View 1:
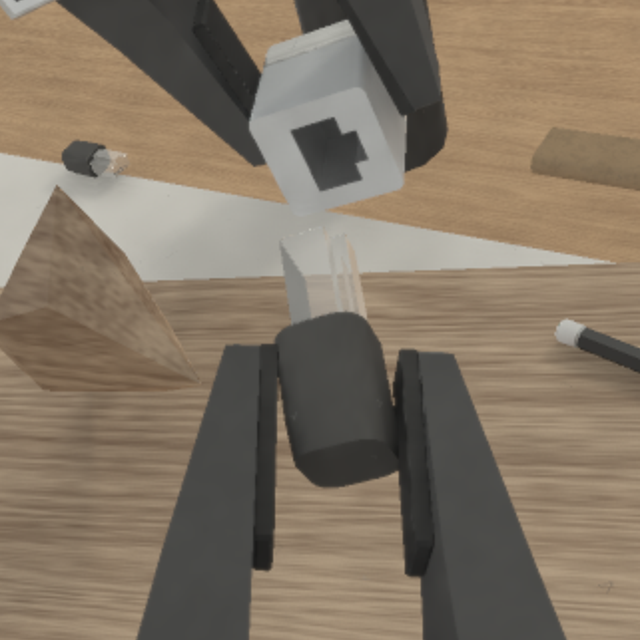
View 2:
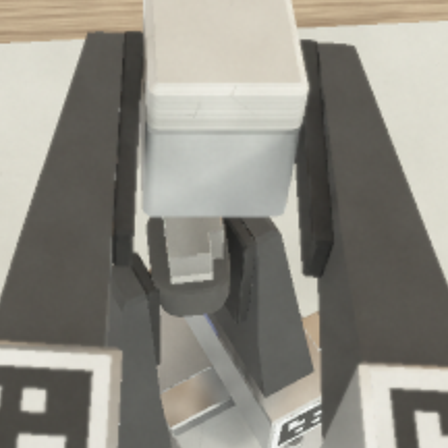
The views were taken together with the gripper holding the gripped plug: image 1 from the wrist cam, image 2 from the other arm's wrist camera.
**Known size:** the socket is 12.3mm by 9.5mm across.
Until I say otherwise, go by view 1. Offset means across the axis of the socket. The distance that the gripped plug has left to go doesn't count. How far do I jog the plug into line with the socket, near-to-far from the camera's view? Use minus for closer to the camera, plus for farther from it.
-4.3 mm
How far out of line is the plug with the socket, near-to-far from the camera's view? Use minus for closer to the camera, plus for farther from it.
+4.3 mm
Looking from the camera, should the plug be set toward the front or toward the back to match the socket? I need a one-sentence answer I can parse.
It should be set toward the front.
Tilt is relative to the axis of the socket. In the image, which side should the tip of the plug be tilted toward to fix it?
Right
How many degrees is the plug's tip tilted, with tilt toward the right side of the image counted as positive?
-15°
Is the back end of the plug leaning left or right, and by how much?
Right, 15°
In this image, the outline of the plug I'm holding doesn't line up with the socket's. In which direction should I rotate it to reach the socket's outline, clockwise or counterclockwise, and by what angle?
Counterclockwise, 4°.
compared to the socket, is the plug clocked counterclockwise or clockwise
clockwise
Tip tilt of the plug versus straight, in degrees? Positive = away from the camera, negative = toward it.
-15°
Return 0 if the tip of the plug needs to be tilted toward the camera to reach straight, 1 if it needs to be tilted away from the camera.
1
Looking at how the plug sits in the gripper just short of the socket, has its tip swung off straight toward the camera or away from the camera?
Its tip has swung 15° toward the camera.
